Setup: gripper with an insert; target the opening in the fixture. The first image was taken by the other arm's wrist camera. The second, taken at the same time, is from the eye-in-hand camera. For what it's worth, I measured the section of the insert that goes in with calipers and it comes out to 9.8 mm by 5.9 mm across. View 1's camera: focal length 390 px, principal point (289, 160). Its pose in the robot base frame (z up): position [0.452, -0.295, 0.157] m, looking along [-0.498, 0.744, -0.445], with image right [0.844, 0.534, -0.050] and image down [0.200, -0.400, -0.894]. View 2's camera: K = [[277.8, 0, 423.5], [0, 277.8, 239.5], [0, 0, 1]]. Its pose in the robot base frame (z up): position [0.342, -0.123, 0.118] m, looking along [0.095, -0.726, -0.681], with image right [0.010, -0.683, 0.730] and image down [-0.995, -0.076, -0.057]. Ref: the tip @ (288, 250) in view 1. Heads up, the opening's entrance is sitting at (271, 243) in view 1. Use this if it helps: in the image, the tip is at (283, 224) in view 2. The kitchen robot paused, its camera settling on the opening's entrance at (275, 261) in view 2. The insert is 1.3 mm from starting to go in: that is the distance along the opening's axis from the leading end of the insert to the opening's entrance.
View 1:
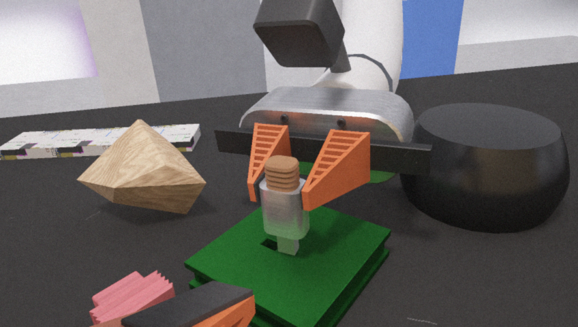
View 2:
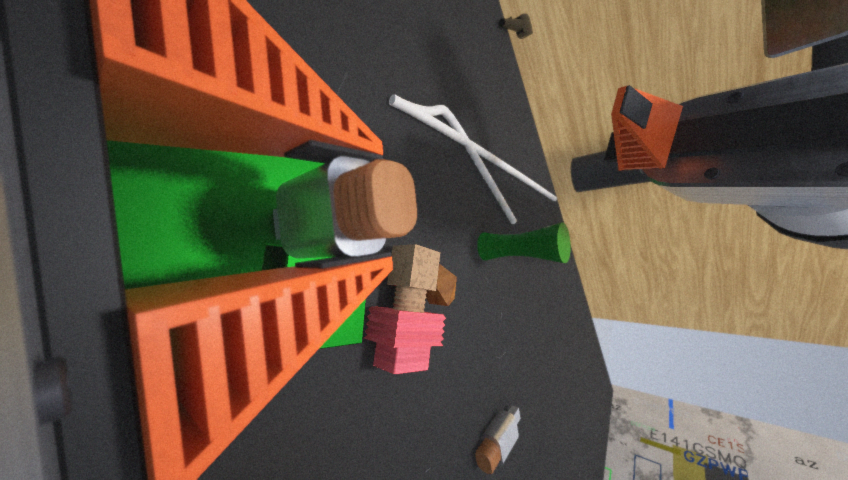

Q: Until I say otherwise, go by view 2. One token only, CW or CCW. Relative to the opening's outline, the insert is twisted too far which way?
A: CCW
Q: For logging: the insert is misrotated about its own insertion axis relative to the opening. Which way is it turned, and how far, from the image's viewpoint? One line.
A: counterclockwise 13 degrees
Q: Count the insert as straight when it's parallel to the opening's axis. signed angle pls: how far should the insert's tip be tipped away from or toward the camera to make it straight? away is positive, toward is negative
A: +2°
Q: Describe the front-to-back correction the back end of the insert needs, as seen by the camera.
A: Leaning toward the camera
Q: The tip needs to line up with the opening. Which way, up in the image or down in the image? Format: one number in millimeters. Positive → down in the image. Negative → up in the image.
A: 12
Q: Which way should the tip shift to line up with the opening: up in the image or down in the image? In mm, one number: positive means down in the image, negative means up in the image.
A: 12
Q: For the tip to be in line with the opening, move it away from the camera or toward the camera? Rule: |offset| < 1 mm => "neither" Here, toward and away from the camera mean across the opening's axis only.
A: toward
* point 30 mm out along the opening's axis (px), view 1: (267, 198)
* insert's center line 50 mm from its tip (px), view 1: (281, 170)
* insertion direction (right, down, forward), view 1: [0.05, 0.89, 0.44]
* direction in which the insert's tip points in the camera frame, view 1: [0.06, 0.87, 0.48]
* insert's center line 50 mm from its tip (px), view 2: (381, 201)
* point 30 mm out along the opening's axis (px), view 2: (318, 261)
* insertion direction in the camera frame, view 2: [-0.73, 0.06, 0.68]
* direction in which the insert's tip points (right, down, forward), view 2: [-0.76, 0.07, 0.65]
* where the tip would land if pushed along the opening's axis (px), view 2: (281, 224)
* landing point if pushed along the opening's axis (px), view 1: (288, 251)
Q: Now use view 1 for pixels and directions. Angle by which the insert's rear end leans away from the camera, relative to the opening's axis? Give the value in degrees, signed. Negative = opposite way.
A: -2
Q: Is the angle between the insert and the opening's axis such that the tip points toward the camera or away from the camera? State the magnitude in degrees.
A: away, 2°
